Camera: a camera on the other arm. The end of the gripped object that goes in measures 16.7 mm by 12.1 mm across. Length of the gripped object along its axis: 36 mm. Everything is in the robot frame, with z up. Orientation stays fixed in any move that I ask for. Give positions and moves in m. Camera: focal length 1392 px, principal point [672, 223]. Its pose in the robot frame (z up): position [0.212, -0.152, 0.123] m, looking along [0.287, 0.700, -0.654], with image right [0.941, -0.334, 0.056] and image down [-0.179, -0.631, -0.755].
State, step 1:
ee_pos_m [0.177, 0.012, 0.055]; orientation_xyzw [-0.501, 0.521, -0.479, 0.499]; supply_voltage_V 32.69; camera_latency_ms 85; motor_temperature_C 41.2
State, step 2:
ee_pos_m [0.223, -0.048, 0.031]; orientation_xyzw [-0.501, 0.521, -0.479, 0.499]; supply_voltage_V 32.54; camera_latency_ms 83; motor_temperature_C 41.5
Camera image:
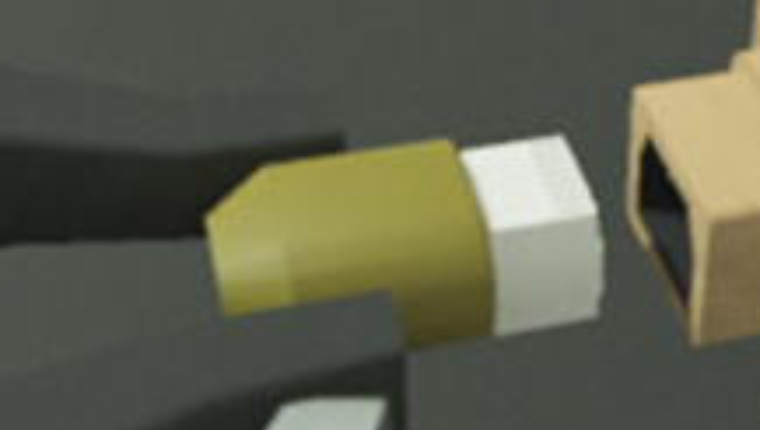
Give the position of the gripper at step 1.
[0.177, 0.012, 0.055]

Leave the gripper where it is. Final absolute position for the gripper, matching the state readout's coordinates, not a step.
[0.223, -0.048, 0.031]
